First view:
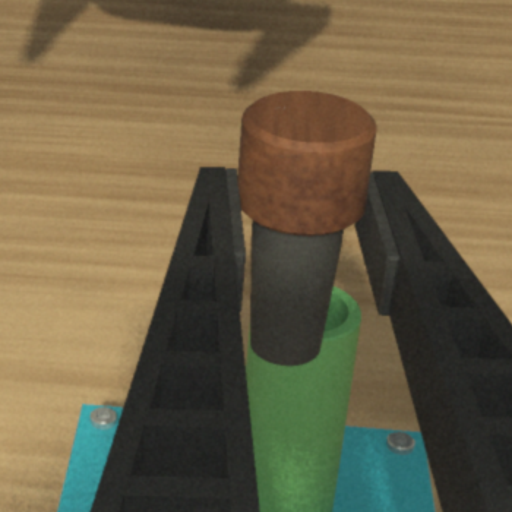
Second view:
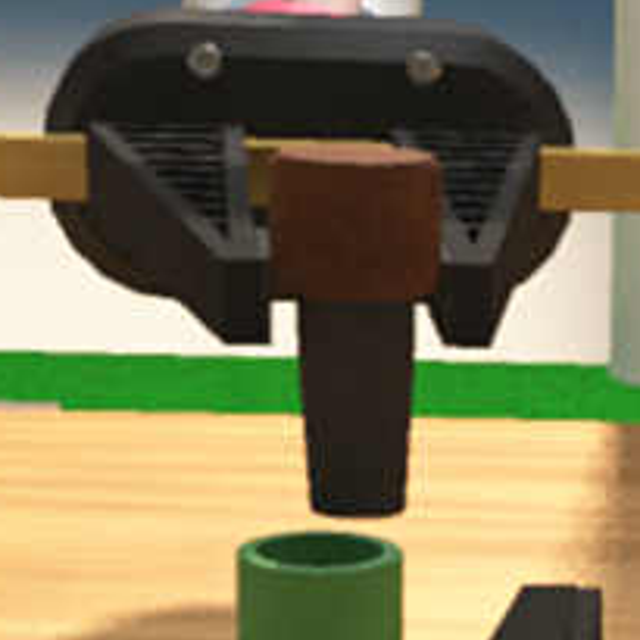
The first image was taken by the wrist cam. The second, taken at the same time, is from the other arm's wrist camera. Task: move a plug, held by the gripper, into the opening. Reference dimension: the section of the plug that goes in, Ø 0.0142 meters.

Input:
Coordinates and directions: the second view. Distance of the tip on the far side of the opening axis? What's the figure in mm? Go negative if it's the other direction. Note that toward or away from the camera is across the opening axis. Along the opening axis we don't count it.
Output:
13.5
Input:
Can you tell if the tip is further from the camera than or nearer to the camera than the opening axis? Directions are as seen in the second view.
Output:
Further
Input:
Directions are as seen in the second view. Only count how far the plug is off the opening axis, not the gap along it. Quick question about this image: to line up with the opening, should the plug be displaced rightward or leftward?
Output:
It should be displaced leftward.
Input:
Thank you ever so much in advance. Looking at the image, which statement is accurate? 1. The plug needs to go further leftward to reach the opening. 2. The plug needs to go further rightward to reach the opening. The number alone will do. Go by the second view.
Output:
1
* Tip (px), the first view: (285, 344)
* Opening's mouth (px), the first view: (306, 308)
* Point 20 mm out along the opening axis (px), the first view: (317, 209)
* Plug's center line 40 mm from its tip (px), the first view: (308, 127)
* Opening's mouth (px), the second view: (320, 550)
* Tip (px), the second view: (357, 508)
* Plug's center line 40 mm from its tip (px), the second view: (355, 171)
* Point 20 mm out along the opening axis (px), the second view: (317, 379)
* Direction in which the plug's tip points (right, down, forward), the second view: [-0.05, 0.93, 0.35]
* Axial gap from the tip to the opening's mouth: 1.6 mm
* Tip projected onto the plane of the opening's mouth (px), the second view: (357, 521)
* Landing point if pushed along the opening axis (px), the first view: (284, 352)
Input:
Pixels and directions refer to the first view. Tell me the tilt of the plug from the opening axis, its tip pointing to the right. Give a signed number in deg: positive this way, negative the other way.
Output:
0
